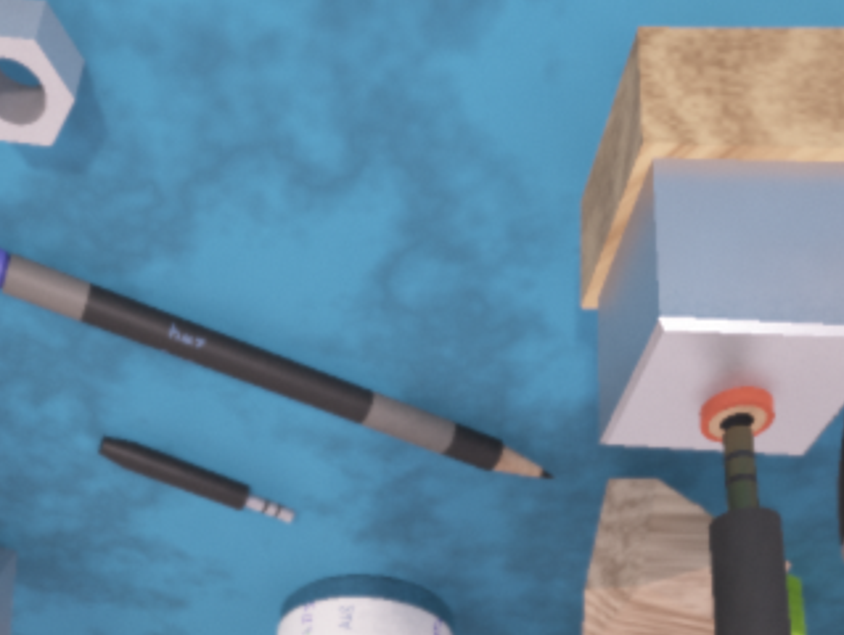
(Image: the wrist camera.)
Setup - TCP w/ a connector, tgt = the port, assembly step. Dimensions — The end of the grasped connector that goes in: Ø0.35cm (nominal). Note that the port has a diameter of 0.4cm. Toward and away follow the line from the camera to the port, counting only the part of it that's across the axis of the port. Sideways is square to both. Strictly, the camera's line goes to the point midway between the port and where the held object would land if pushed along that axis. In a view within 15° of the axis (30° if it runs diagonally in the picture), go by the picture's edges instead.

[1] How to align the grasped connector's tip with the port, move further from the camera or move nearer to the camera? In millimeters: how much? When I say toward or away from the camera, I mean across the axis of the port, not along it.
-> 0.0 mm
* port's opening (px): [736, 422]
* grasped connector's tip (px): [737, 430]
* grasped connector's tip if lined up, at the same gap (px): [737, 430]
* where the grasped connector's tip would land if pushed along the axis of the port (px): [736, 422]
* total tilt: 0 deg
